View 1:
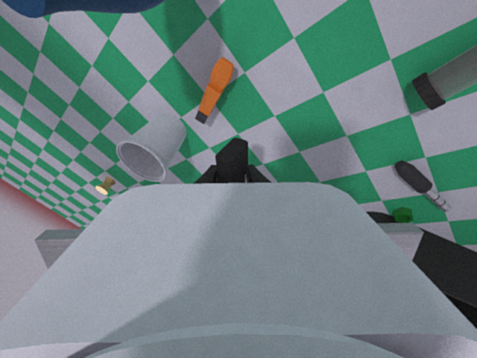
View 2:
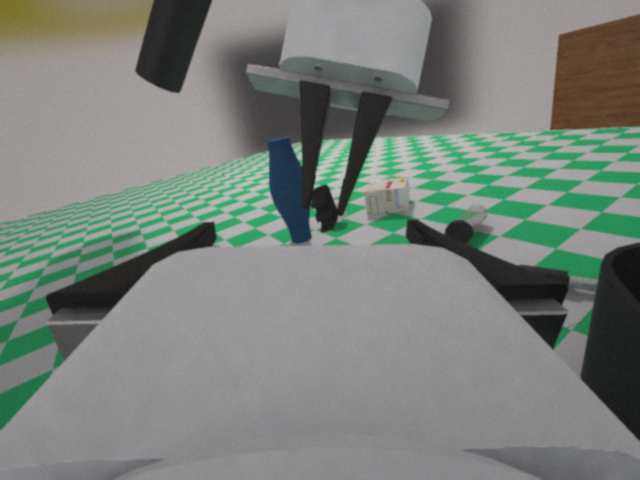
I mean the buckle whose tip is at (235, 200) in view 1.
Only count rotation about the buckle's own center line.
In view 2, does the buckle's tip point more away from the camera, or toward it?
Toward
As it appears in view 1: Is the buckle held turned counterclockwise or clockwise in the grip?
Clockwise
